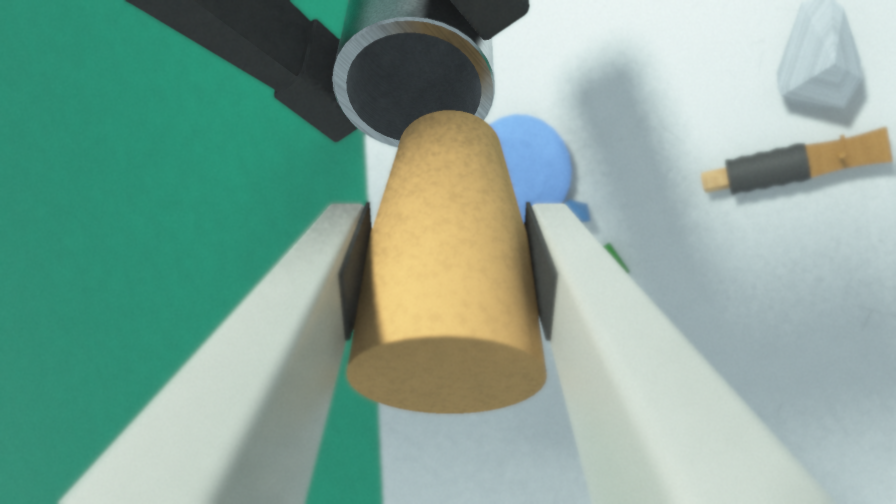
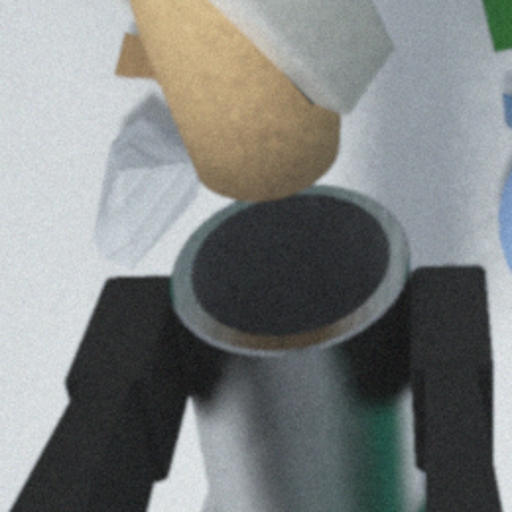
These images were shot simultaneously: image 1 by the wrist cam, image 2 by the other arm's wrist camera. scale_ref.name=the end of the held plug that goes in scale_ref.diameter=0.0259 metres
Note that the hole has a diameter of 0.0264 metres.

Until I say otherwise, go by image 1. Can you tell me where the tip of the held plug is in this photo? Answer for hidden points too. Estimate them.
x=449, y=151
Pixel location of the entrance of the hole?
x=414, y=93
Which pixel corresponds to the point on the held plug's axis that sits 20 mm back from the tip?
x=448, y=234
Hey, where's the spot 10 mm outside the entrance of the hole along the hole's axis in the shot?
x=411, y=129
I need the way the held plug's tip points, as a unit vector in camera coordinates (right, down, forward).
[0.01, -0.81, 0.59]
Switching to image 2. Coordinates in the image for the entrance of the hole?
x=291, y=258
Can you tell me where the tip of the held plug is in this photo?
x=268, y=152
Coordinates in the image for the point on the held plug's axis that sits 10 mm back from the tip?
x=258, y=91
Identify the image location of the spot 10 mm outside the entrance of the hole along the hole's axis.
x=285, y=199
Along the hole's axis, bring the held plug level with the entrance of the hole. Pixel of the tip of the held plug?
x=276, y=220
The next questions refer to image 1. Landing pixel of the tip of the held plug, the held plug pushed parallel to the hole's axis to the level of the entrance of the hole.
x=450, y=109
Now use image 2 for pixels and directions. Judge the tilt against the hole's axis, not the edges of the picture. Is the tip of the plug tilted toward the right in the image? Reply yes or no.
yes
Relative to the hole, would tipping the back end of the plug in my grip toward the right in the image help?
Yes
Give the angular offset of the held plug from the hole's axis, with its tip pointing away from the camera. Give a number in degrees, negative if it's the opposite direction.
1
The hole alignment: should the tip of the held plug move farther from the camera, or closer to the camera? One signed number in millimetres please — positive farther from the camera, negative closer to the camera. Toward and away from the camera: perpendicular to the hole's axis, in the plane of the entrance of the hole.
-8
